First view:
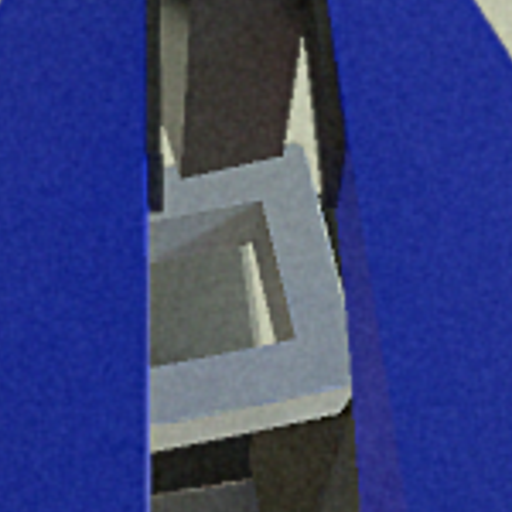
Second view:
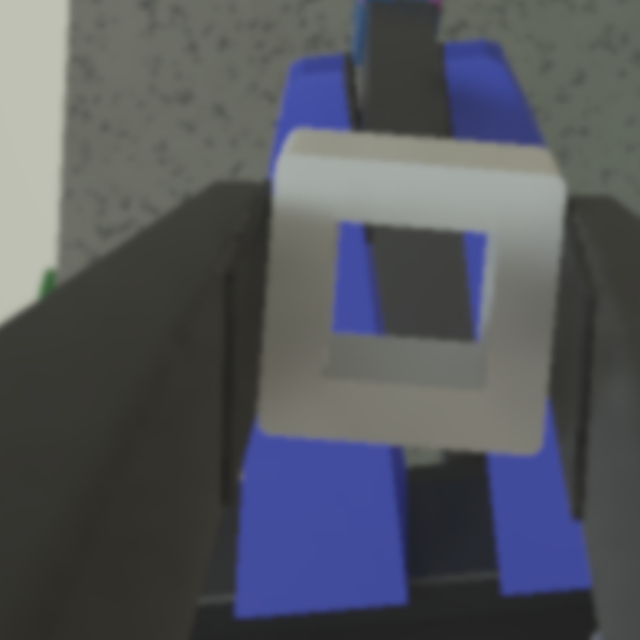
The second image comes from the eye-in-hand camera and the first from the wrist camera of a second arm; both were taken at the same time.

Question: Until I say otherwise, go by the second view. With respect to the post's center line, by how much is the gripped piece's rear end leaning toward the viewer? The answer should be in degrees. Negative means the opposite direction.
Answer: 10

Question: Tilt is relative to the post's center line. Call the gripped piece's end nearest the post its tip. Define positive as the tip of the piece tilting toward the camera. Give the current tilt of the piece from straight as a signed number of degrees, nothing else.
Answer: -10

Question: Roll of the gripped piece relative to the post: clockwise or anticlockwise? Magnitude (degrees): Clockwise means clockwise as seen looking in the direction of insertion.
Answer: 3° anticlockwise

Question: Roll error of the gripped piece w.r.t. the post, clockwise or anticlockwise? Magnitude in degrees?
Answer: 3° anticlockwise

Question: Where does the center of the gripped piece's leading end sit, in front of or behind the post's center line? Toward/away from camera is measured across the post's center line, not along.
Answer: Behind

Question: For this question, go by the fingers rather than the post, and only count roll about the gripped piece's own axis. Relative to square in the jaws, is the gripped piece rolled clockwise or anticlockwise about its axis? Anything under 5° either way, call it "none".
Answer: none

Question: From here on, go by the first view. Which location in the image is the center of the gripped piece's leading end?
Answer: (205, 283)

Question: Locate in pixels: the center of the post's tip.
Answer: (216, 124)

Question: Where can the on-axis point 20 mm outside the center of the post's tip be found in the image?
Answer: (204, 255)

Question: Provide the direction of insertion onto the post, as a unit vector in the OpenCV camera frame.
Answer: [-0.02, -0.64, -0.77]

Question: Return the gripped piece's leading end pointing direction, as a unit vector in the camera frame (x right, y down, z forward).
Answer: [-0.02, -0.50, -0.86]

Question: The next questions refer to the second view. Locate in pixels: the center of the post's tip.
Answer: (402, 151)

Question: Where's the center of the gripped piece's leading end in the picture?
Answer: (410, 266)

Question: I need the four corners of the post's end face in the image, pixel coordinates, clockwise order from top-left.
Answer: (368, 109), (447, 119), (435, 193), (357, 183)

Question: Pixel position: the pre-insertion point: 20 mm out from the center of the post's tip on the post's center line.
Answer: (406, 237)

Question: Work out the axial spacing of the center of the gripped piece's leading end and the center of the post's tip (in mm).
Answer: 18.9

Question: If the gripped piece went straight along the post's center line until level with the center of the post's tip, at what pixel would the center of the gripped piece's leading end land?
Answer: (406, 181)

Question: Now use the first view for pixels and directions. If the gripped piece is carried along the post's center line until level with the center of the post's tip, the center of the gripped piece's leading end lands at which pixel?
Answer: (217, 161)

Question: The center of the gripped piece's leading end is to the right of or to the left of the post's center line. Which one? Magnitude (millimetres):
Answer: 0.3 mm right
